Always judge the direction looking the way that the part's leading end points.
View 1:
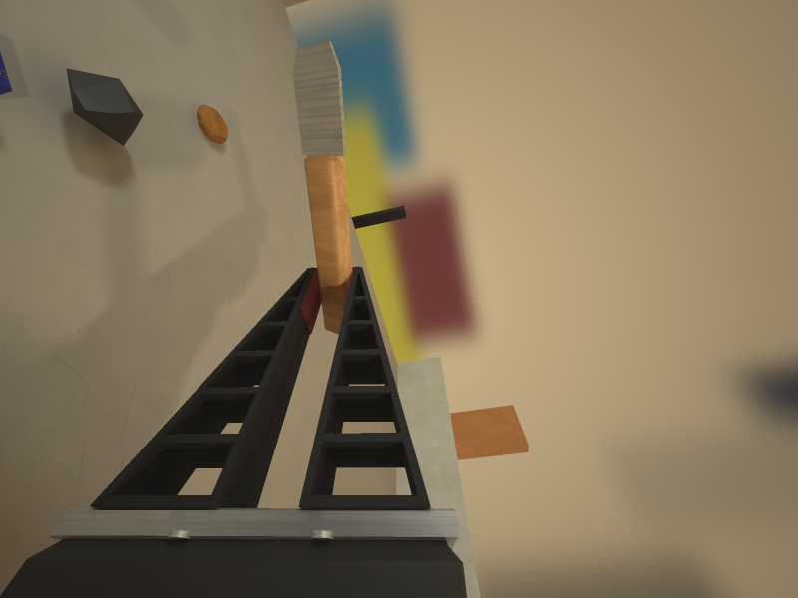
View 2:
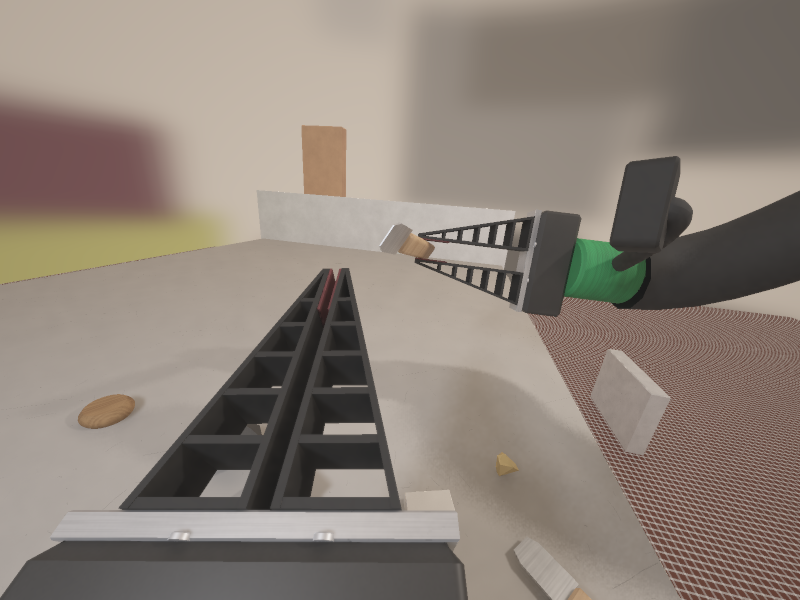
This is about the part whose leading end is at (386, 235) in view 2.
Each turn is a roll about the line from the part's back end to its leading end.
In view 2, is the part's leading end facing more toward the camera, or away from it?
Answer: toward
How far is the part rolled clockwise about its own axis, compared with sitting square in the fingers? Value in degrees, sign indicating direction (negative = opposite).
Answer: -29
